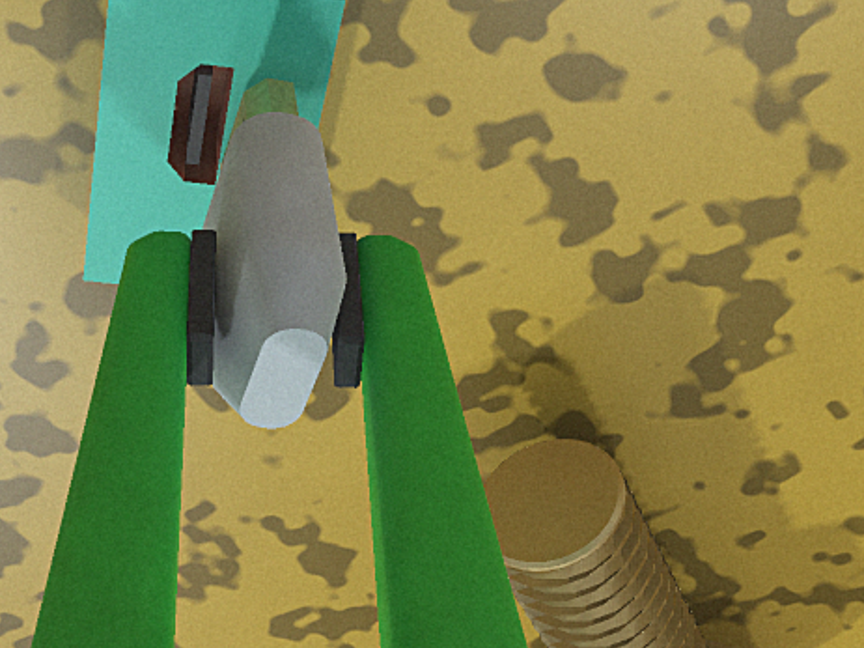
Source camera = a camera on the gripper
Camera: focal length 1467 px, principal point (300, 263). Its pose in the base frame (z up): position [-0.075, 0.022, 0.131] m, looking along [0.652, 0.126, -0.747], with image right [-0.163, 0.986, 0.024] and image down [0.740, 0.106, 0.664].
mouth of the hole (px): (198, 125)
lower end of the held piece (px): (252, 133)
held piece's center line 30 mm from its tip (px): (278, 344)
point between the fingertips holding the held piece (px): (273, 253)
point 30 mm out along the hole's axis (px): (188, 333)
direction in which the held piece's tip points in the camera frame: [-0.10, -0.67, 0.74]
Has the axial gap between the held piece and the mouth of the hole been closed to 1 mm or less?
yes
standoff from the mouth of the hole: 0.4 mm
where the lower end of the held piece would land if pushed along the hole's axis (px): (252, 131)
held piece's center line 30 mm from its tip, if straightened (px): (252, 342)
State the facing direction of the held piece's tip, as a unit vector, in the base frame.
[0.00, -0.07, -1.00]
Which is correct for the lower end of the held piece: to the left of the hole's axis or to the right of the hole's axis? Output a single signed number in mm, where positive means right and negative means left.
5.5
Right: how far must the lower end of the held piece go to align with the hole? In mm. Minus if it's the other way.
-5.5
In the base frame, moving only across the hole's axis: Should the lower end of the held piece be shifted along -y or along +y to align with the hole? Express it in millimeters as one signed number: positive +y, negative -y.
-5.5
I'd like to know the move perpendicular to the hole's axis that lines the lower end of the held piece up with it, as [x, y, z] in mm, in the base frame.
[0.1, -5.5, 0.0]
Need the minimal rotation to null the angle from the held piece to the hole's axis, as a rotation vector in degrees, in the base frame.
[4, 0, 0]
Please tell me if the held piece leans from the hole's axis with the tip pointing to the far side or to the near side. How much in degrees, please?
0°
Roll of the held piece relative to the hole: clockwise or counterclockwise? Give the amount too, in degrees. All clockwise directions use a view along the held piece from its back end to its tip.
clockwise, 7°
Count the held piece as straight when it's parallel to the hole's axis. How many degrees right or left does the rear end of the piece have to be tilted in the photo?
4° left.
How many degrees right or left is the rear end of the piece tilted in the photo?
4° right.
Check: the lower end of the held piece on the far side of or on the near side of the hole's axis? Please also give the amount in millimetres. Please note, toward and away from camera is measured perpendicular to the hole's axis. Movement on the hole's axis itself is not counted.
far side, 0.5 mm
